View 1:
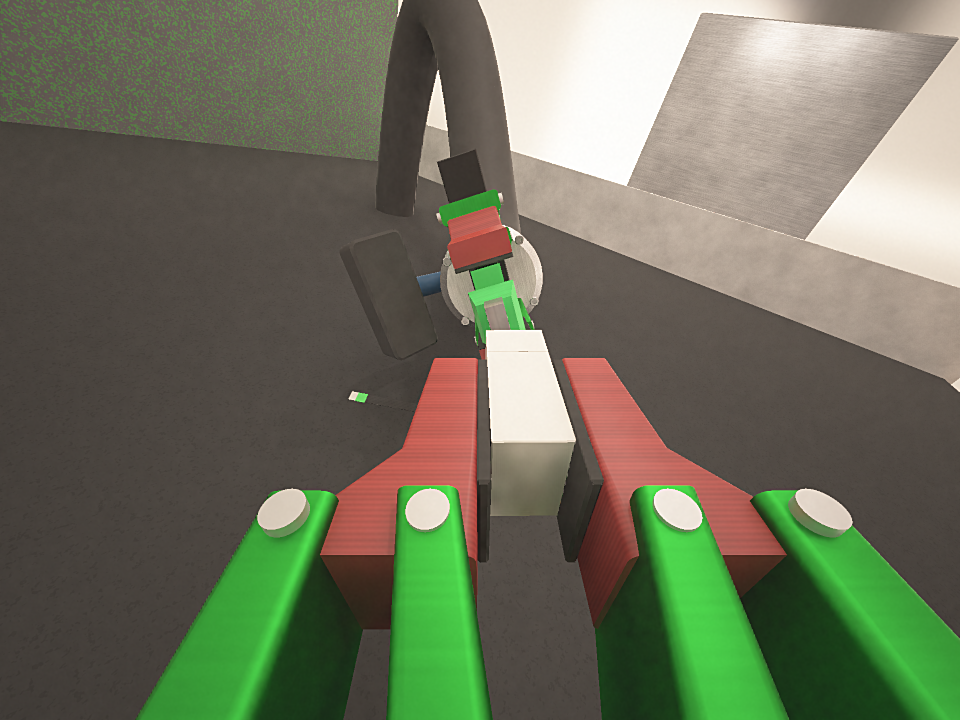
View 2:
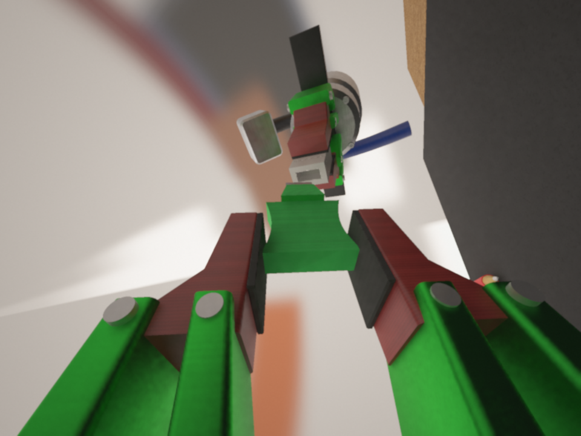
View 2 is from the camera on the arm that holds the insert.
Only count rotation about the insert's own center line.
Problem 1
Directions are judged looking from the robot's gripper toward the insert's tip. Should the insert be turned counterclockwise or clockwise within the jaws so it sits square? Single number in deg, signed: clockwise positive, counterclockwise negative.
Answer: 0
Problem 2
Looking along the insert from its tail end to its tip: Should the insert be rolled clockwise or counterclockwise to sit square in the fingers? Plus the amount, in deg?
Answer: 0°
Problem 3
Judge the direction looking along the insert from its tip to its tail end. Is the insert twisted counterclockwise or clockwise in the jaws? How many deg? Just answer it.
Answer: 0°
